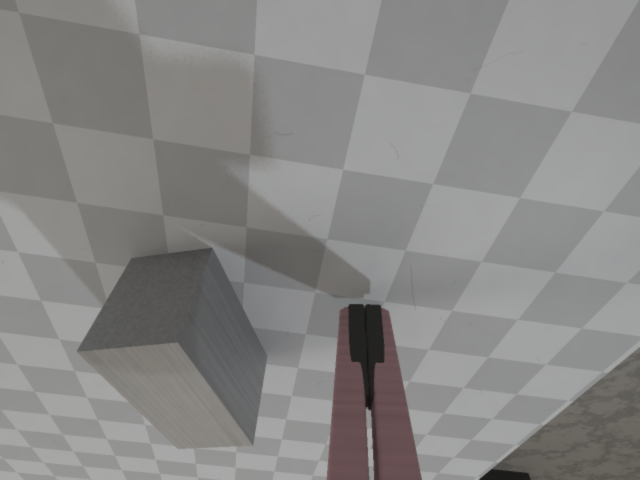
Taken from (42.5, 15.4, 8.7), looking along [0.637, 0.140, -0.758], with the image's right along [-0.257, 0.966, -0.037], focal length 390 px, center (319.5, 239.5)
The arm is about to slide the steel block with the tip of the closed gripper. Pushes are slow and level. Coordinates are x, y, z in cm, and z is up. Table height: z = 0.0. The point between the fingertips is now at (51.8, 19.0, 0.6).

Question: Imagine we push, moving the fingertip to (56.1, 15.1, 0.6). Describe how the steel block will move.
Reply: It slides, and turns clockwise by about 35° (seen from above).
